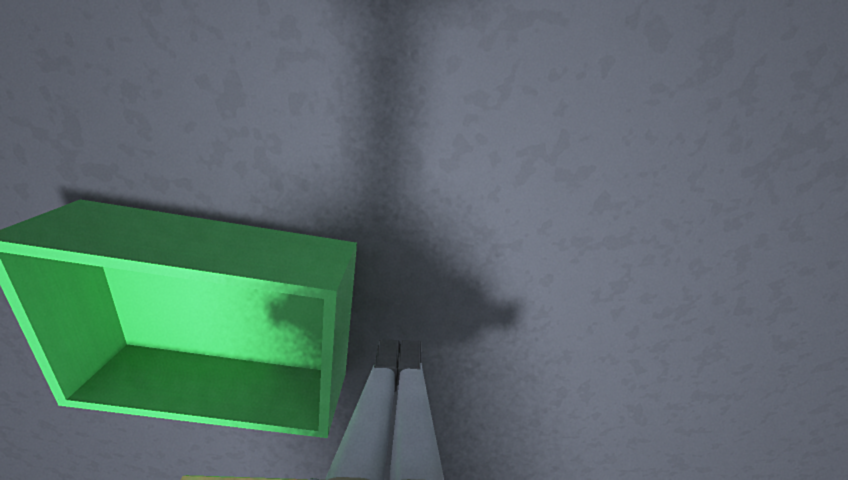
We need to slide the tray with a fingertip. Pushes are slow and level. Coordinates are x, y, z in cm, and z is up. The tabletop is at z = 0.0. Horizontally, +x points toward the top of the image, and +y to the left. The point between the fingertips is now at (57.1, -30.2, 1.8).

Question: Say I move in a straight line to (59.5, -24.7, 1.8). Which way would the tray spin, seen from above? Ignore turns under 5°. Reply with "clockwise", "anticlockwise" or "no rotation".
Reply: anticlockwise

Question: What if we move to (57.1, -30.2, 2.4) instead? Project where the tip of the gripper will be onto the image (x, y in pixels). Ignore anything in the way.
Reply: (399, 362)
